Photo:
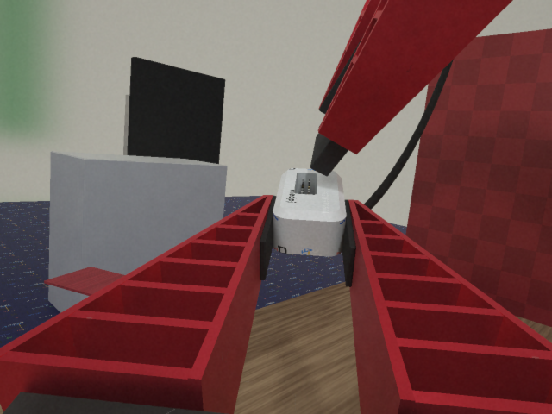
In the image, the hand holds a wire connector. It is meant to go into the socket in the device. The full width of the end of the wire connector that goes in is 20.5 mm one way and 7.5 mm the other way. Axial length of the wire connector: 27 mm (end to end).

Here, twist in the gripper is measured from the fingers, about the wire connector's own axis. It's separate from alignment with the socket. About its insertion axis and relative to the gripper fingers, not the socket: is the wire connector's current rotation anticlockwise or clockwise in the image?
anticlockwise
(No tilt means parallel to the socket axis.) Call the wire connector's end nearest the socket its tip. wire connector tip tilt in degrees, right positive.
-27
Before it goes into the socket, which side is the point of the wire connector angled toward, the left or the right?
It's angled toward the left.
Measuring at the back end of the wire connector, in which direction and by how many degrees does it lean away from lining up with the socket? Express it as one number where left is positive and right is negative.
-27°
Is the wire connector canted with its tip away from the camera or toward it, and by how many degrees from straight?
Tip away from the camera, 21°
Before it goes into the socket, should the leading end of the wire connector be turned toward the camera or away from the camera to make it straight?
toward
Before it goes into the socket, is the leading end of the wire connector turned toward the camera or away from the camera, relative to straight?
away
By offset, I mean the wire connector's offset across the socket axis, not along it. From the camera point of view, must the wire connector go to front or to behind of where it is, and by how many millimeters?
To front, 4.8 mm
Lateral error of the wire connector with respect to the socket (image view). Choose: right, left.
Right
